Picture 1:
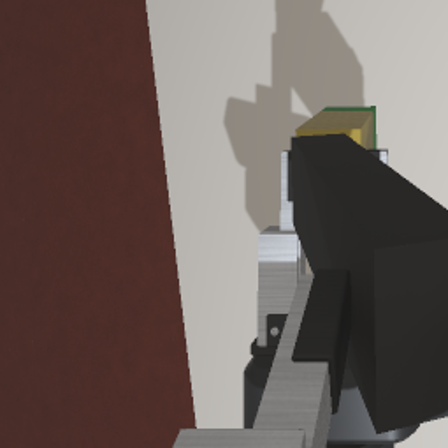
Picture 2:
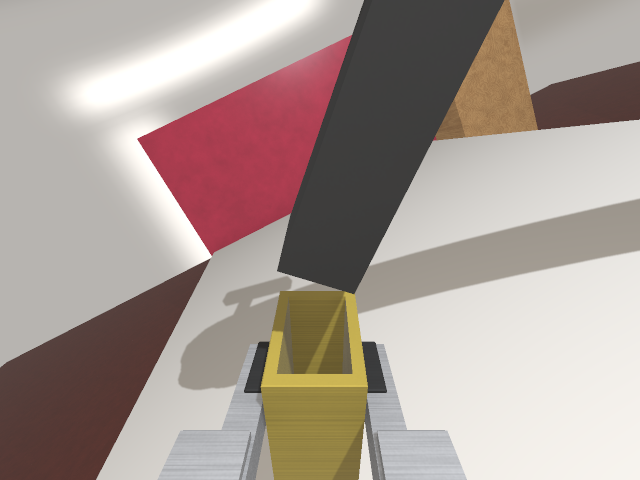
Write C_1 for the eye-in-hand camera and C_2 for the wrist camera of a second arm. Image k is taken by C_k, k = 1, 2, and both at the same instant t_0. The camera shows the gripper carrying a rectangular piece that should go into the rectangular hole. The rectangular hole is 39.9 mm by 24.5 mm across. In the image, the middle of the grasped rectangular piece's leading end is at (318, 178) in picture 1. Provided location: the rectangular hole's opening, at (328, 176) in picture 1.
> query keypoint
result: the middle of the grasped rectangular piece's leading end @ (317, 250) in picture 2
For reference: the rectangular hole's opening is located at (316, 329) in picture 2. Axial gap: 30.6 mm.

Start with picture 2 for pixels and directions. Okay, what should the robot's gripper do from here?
Tilt the rectangular piece's tail end 20° left, pivoting on its tip. Move the rectangular piece 0.9 mm left and 7.0 mm towards the camera. Then push it straight in.
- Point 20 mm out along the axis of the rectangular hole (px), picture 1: (321, 187)
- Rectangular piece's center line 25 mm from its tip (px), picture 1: (329, 192)
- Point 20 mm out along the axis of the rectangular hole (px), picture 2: (315, 286)
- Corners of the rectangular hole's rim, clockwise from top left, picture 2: (288, 296), (345, 296), (352, 374), (276, 374)
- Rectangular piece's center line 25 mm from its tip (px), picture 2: (344, 185)
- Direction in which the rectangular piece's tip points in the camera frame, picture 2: [-0.34, 0.83, 0.44]
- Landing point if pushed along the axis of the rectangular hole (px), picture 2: (318, 316)
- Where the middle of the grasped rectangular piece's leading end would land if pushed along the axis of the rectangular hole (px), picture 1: (330, 163)

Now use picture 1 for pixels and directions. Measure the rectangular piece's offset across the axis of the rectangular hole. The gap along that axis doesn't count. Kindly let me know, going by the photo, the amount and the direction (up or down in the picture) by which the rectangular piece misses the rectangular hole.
Up, 7.1 mm

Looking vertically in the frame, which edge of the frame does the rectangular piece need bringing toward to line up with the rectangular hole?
The bottom edge
